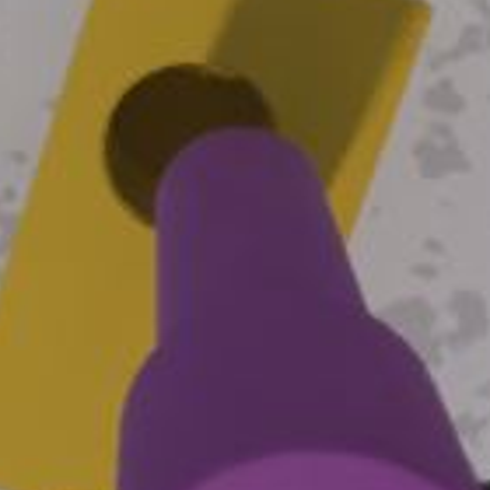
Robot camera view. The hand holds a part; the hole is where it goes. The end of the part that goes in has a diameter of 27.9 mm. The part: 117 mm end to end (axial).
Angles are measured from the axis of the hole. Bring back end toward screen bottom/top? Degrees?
Toward screen top, 3.5°

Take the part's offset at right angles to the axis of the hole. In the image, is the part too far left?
No

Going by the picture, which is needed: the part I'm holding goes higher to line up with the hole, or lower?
higher
